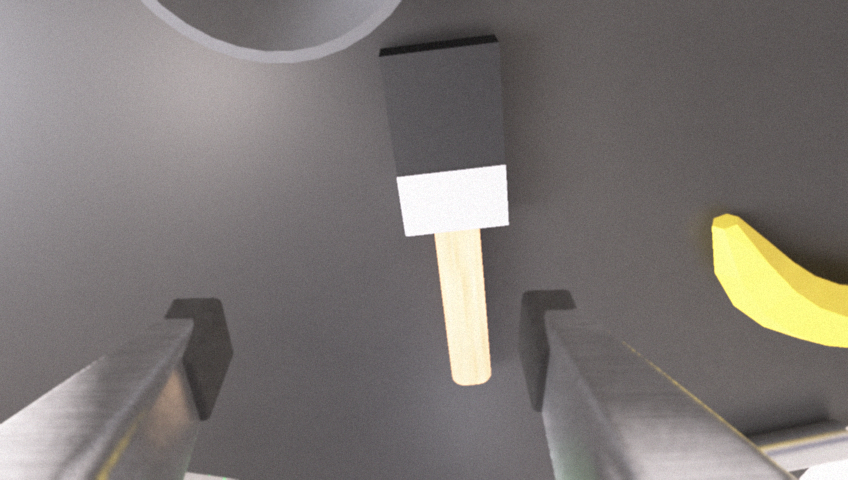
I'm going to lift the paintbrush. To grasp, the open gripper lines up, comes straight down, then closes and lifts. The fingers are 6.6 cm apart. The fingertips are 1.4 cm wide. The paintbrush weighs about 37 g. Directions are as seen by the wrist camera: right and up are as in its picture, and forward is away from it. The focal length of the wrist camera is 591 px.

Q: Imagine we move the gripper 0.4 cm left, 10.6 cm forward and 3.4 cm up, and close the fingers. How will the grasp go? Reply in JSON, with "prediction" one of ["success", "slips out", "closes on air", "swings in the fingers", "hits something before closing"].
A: {"prediction": "hits something before closing"}

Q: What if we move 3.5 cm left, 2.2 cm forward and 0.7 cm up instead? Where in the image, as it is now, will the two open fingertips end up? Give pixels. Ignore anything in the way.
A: (124, 289) and (374, 283)

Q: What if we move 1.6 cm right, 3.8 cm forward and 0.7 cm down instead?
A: (326, 332) and (553, 326)

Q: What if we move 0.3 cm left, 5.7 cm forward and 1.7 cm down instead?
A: (275, 354) and (480, 349)
